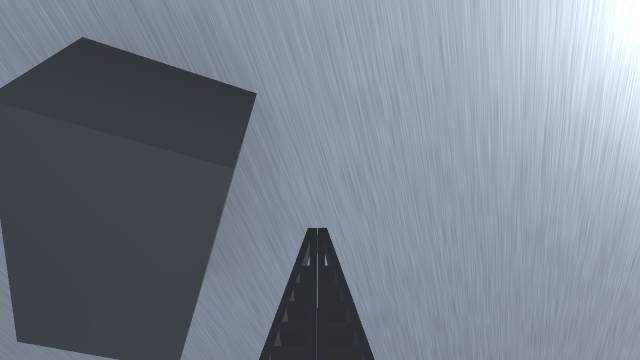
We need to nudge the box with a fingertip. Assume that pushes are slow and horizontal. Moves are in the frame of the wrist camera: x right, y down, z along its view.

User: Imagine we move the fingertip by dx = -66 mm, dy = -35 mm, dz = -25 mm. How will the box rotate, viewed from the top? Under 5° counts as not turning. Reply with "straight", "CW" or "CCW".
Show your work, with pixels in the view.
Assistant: The push goes from (317, 232) to (126, 140).
In the view, it goes mostly left.
The center of mass is at (134, 220). Projected to the push's height, it's at (141, 208).
The push's line passes above the center of mass.
Pushing left, above the center of mass, turns it counterclockwise.
Answer: CCW

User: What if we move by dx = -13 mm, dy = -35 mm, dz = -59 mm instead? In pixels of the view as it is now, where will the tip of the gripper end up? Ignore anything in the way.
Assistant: (267, 128)

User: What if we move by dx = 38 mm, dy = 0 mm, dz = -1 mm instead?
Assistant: (411, 232)

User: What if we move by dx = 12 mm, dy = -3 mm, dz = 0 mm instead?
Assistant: (346, 226)

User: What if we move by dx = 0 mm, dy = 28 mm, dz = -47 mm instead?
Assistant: (316, 348)
